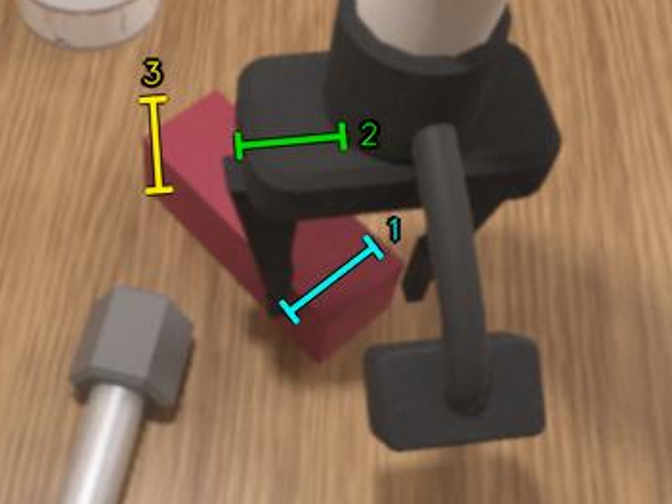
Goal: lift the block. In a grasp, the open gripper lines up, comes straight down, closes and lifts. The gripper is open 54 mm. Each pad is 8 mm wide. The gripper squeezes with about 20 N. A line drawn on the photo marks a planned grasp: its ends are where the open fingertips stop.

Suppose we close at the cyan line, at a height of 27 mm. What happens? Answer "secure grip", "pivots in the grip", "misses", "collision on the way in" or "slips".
secure grip
